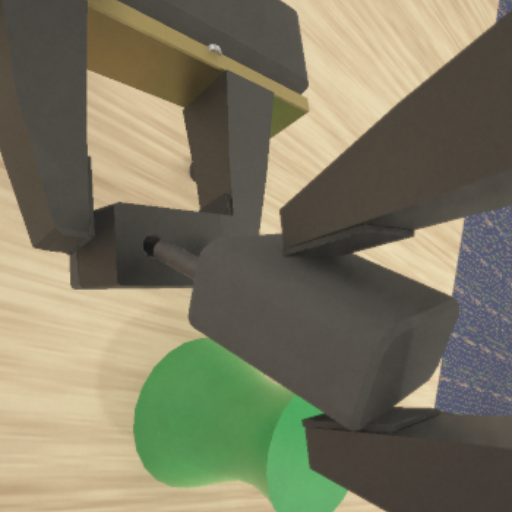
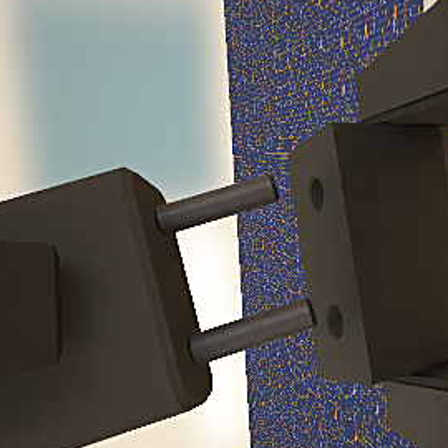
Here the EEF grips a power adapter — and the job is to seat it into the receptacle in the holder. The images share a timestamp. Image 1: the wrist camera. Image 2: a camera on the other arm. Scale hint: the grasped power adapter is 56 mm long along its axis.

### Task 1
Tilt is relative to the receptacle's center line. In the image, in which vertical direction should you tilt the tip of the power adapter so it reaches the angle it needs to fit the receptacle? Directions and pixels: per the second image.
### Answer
Down
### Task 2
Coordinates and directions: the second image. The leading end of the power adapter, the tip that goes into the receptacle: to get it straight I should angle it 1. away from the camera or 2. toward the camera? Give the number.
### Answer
1
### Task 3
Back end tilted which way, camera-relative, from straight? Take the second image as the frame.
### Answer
Away from the camera.
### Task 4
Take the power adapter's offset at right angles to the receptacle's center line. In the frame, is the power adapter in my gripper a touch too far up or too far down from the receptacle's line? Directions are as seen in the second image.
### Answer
up
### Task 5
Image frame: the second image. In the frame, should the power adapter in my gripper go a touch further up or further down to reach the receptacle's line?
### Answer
down
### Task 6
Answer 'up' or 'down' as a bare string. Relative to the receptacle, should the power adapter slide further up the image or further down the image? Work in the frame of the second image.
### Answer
down
